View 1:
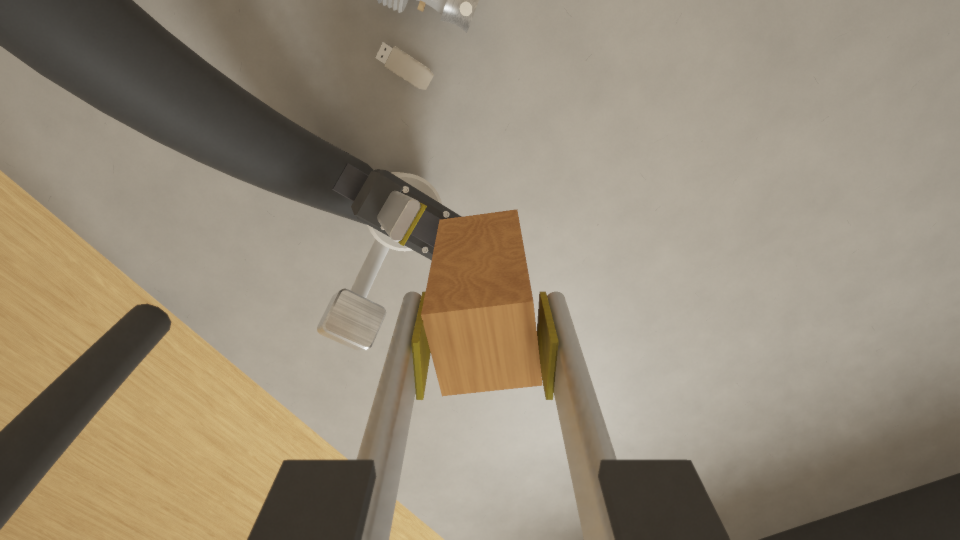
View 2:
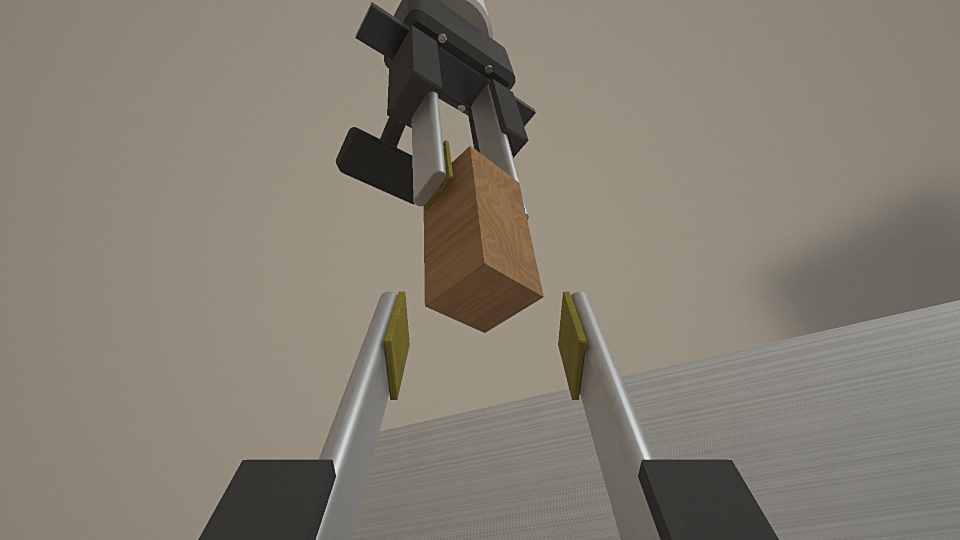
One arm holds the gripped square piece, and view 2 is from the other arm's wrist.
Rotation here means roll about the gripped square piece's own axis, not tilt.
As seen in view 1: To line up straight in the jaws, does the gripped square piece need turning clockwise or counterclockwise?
clockwise
